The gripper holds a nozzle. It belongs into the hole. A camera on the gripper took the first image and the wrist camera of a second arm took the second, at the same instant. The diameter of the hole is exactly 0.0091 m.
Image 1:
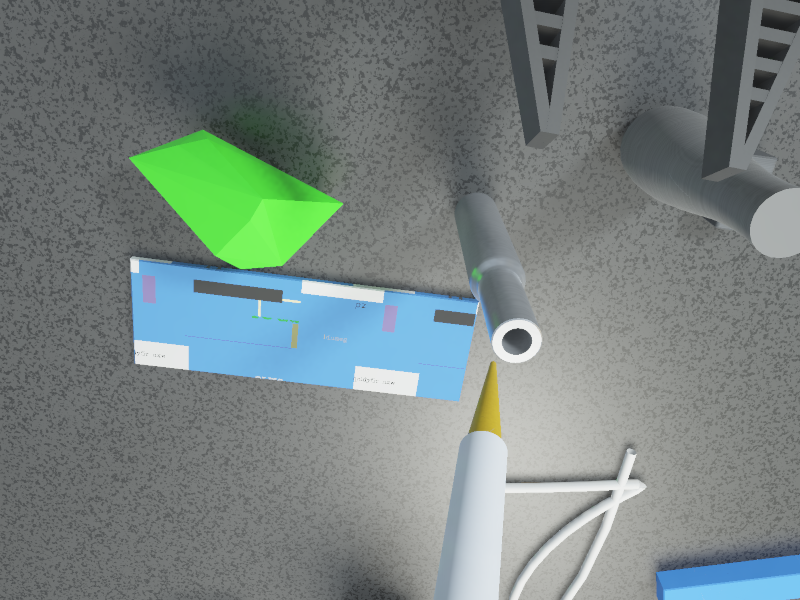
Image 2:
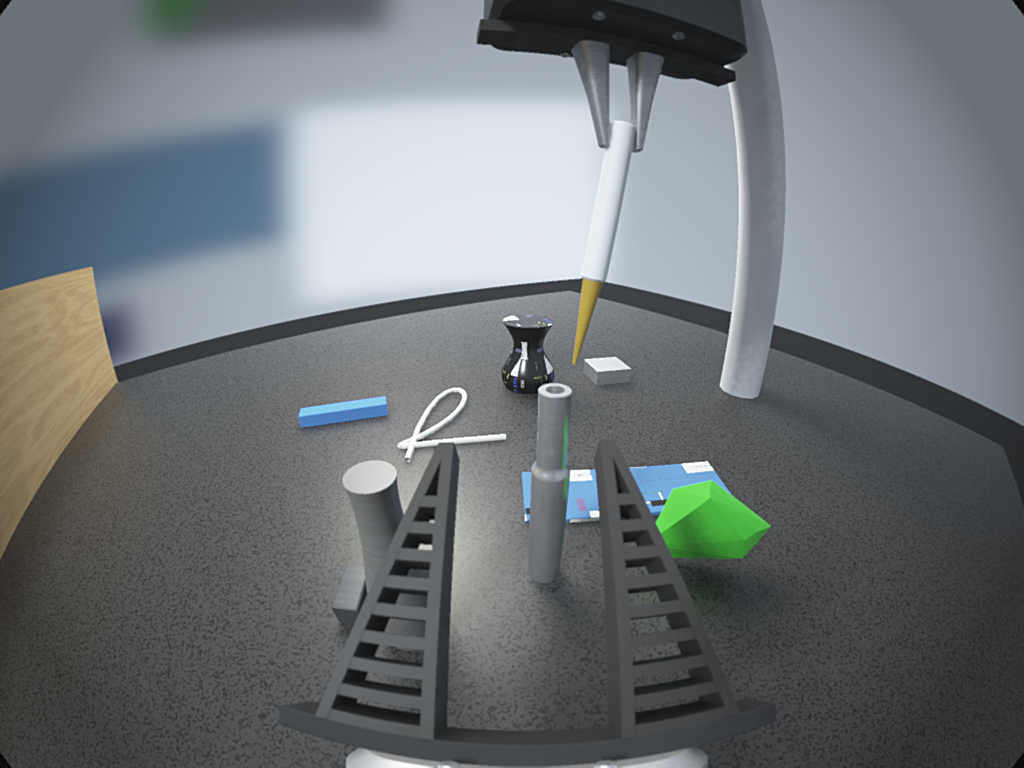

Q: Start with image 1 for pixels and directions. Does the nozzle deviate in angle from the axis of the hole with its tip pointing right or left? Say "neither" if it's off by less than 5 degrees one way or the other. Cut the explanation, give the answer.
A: Right
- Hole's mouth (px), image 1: [516, 341]
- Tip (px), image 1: [493, 363]
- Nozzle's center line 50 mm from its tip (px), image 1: [479, 482]
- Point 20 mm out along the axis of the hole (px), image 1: [528, 377]
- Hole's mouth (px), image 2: [555, 389]
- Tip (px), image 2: [574, 363]
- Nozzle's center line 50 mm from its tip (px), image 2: [598, 253]
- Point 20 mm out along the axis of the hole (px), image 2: [557, 347]
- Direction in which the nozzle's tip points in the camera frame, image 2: [-0.17, 0.91, 0.37]
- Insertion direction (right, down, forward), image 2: [0.00, 0.92, 0.40]
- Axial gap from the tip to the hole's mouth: 11.8 mm
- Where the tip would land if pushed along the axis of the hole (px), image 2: [572, 387]
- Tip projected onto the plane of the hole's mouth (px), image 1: [488, 343]
